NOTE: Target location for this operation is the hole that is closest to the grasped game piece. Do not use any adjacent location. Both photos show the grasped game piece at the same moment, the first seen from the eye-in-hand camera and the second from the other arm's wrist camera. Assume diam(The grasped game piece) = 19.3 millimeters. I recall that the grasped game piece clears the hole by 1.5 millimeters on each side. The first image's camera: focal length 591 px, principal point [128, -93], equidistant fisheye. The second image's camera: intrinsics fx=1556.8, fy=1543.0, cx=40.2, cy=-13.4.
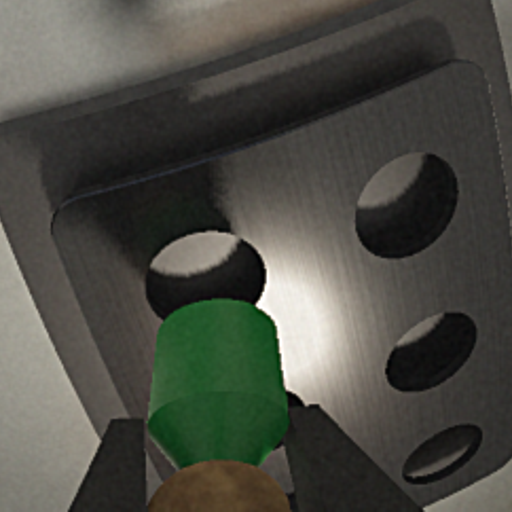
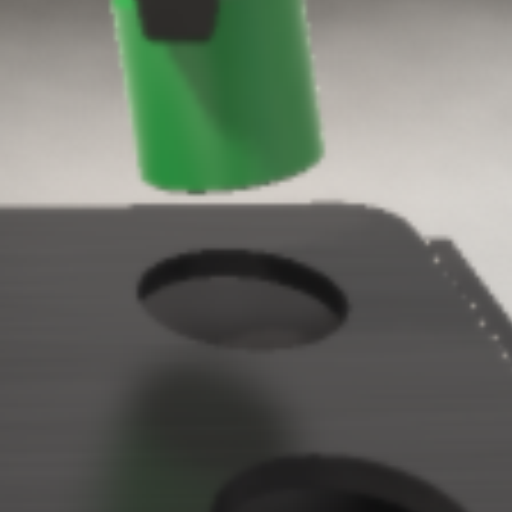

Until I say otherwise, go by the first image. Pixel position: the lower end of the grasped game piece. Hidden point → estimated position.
[217, 337]

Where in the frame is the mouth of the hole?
[206, 284]

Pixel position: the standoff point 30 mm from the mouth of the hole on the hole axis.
[231, 383]

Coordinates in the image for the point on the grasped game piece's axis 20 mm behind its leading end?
[218, 434]

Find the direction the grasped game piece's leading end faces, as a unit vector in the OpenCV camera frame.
[0.11, -0.11, 0.99]

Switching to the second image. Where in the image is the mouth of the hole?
[242, 296]

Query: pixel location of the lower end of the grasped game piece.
[232, 165]

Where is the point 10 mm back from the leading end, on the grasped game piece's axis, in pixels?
[218, 73]

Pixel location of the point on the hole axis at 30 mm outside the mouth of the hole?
[261, 30]

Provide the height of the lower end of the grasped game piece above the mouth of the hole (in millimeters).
14.9 mm

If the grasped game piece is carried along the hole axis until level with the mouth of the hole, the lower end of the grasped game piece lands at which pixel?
[223, 294]

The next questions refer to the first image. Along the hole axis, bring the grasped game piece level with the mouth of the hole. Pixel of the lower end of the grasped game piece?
[206, 293]

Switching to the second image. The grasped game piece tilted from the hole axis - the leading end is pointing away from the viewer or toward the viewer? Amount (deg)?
Toward, 7 degrees

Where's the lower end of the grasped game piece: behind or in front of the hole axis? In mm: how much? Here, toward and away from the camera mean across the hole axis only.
0.0 mm

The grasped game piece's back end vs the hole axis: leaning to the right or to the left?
Left

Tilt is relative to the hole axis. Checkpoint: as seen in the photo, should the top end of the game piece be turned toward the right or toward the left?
right

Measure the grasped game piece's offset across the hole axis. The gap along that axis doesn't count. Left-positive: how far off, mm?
2.0 mm

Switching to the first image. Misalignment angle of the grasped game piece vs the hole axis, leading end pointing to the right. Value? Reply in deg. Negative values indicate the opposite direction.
9
